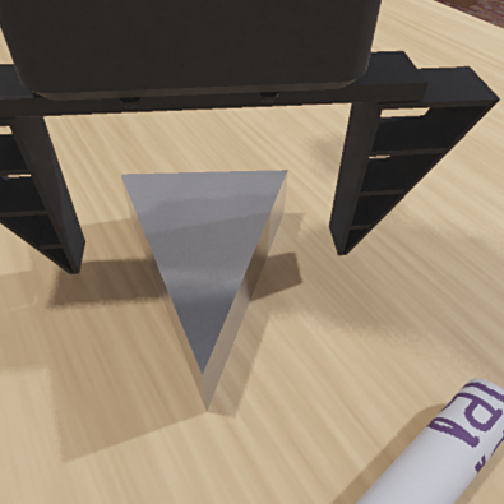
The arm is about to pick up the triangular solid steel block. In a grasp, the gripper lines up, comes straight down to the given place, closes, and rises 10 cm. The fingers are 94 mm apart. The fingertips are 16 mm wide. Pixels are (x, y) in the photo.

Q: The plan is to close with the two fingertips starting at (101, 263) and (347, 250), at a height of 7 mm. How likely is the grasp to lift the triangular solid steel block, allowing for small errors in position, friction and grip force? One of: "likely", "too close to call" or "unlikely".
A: likely
